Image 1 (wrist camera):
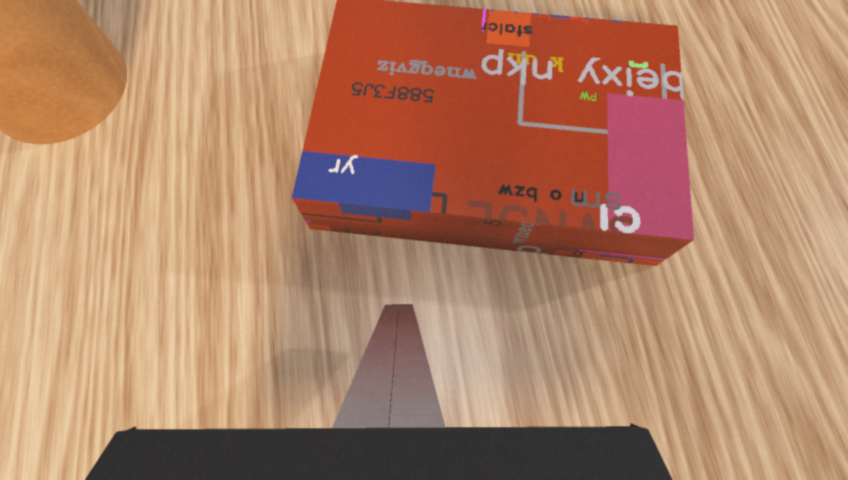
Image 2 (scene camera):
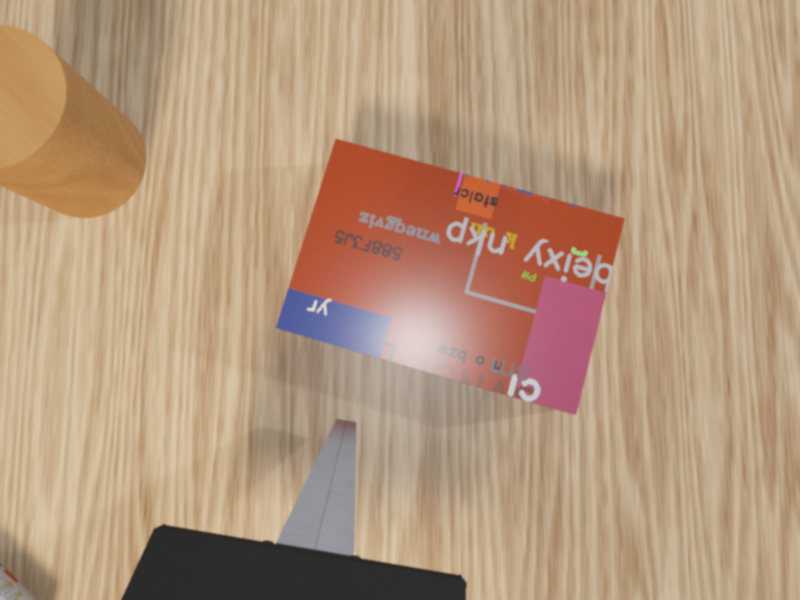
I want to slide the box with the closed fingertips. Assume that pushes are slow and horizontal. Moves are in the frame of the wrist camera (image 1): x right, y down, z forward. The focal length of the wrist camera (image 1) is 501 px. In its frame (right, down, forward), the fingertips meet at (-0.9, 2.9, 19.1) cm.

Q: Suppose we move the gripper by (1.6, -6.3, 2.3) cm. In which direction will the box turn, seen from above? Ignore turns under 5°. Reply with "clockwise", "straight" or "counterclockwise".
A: clockwise

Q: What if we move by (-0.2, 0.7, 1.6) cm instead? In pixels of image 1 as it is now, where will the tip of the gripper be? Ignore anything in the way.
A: (395, 325)

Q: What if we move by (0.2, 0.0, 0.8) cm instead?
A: (405, 312)

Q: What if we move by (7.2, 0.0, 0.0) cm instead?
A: (589, 315)
